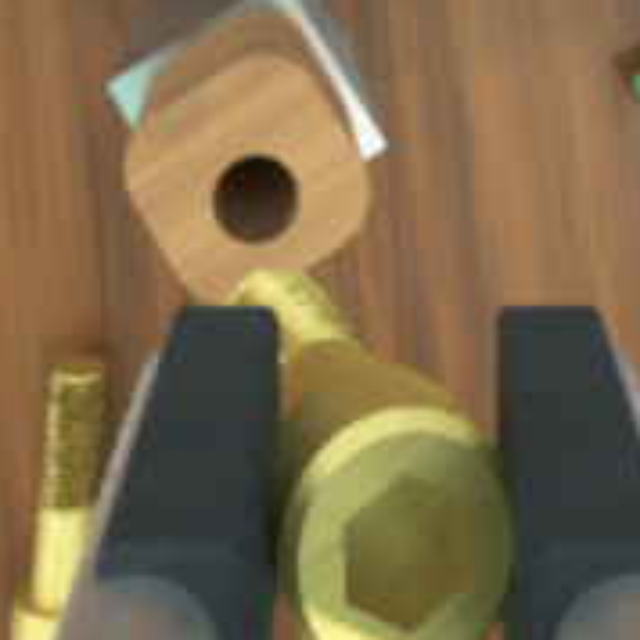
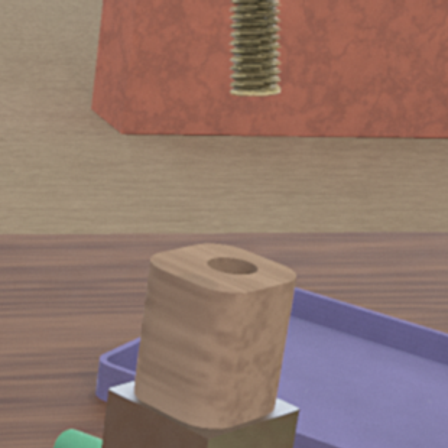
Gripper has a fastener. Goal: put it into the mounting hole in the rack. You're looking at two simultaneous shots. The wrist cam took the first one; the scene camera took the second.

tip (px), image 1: (275, 320)
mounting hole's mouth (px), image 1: (256, 199)
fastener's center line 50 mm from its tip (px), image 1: (382, 507)
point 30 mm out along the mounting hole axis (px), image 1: (258, 279)
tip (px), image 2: (255, 93)
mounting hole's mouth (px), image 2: (232, 265)
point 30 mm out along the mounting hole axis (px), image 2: (250, 146)
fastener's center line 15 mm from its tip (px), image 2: (255, 28)
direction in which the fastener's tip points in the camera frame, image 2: [0.04, 0.96, 0.27]
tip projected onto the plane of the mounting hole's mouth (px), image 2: (230, 263)
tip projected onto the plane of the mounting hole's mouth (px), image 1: (268, 198)
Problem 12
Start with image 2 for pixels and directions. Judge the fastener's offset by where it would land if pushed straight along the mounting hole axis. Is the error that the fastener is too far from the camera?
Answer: Yes
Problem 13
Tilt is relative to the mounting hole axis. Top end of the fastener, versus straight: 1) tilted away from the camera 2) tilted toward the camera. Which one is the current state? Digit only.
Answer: 1
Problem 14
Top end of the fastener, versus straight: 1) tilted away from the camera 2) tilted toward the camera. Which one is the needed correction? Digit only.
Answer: 2
